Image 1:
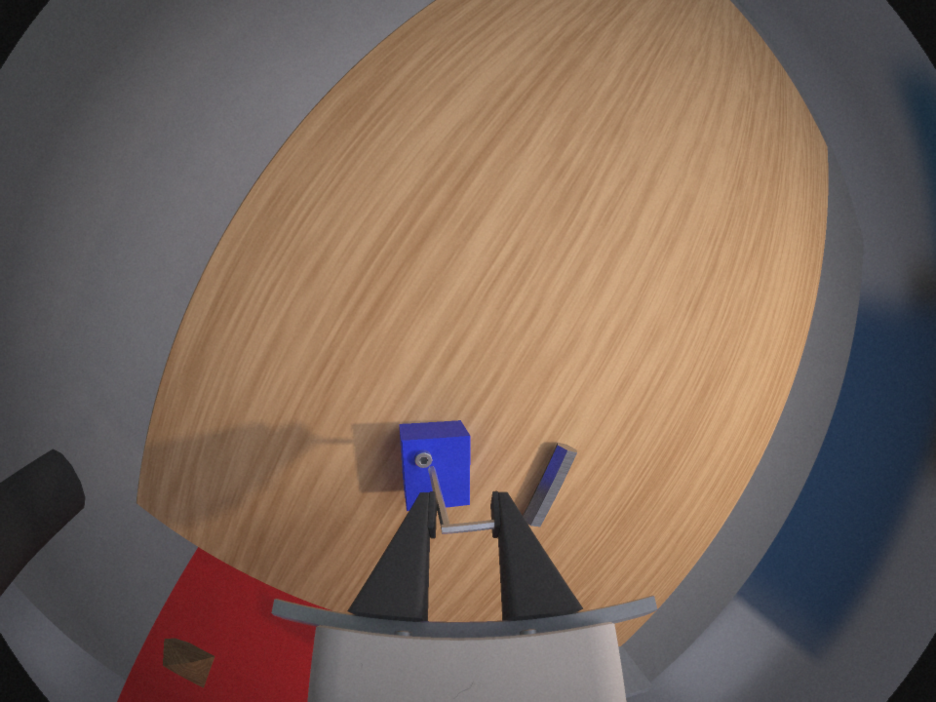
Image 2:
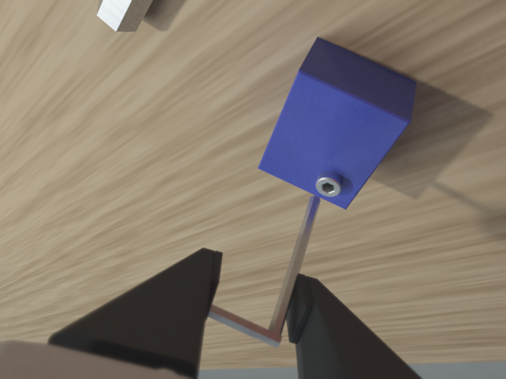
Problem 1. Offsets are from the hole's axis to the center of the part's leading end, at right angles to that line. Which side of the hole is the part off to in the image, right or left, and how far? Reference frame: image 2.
Left, 2.6 mm

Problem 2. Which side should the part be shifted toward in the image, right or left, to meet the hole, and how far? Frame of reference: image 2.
Right, 2.6 mm

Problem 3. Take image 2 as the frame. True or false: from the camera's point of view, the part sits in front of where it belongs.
True

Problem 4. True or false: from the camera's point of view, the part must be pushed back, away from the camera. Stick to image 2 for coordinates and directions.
True

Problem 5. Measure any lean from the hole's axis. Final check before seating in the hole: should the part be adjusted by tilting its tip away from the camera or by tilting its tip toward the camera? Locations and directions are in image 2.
It should be adjusted by tilting its tip 2° away from the camera.

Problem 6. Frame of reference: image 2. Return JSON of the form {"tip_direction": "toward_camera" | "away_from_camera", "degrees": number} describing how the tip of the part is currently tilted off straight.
{"tip_direction": "toward_camera", "degrees": 2}

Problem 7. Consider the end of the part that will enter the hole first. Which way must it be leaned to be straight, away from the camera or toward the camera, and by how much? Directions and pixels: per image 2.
Away from the camera, 2°

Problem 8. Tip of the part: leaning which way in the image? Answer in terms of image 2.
Left

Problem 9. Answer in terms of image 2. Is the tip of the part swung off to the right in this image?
No.
